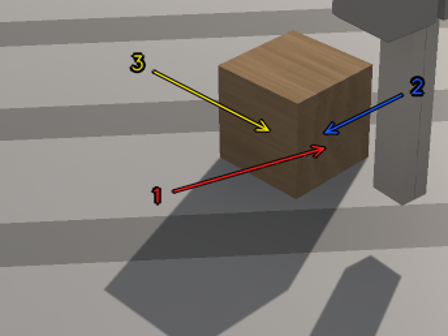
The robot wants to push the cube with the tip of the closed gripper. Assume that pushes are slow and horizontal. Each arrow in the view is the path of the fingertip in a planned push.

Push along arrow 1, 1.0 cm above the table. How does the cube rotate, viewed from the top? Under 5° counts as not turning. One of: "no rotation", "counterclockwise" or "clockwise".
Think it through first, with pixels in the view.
The push goes from [173, 191] to [323, 148].
In the view, it goes mostly right.
The center of mass is at [294, 111]. Projected to the push's height, it's at [294, 124].
The push's line passes below the center of mass.
Pushing right, below the center of mass, turns it counterclockwise.
Answer: counterclockwise
